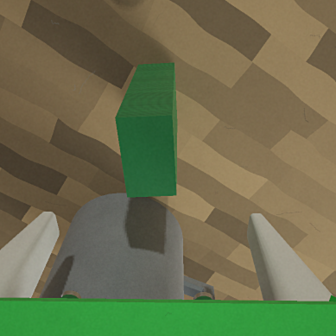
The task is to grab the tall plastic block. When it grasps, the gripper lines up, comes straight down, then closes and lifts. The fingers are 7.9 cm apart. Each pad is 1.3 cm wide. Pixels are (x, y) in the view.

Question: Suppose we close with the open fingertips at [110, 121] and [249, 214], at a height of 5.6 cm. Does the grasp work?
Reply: No.
